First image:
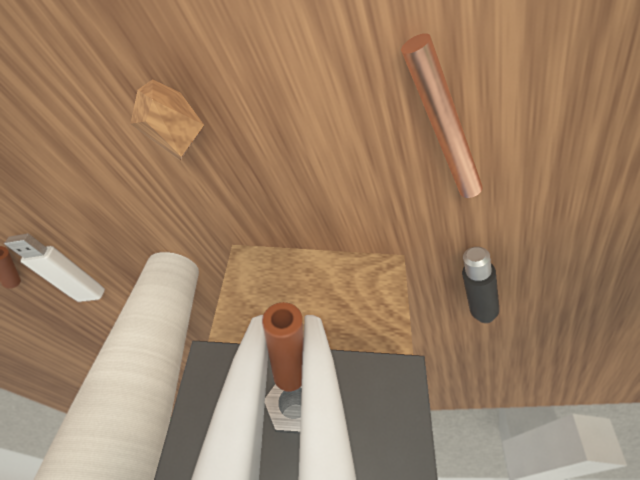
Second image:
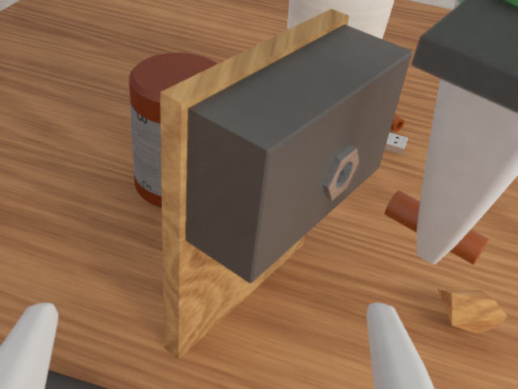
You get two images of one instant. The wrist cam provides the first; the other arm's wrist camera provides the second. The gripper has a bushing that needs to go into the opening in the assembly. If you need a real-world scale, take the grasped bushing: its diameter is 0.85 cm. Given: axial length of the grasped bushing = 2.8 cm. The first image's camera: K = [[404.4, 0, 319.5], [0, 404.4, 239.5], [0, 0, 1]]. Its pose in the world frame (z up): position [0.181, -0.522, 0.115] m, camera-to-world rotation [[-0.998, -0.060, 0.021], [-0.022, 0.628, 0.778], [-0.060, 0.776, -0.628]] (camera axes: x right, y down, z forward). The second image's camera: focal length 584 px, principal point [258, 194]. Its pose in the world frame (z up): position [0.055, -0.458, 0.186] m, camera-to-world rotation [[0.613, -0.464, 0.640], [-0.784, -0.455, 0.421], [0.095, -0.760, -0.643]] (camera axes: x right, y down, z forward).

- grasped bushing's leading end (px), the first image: [289, 375]
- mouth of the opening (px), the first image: [294, 402]
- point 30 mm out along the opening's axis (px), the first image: [290, 361]
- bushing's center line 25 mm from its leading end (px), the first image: [283, 326]
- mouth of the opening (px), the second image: [344, 174]
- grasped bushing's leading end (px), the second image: [391, 202]
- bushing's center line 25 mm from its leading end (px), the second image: [470, 245]
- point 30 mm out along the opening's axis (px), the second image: [433, 221]
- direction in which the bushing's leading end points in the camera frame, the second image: [-0.79, -0.48, 0.37]
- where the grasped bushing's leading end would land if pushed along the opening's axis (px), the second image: [344, 177]
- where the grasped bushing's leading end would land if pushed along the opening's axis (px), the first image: [291, 396]

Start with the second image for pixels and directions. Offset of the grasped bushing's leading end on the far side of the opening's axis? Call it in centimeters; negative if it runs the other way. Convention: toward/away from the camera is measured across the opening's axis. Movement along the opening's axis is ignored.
0.18

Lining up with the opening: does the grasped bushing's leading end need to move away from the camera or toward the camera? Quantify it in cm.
toward, 0.18 cm

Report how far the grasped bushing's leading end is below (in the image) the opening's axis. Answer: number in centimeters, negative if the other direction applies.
0.08

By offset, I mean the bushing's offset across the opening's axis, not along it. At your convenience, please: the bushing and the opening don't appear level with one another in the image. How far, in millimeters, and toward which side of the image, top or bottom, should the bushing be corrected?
Toward the top, 0.8 mm

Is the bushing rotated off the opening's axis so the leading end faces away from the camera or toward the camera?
toward

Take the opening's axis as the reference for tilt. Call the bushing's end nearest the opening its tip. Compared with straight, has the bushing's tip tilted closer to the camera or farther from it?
Closer to the camera.
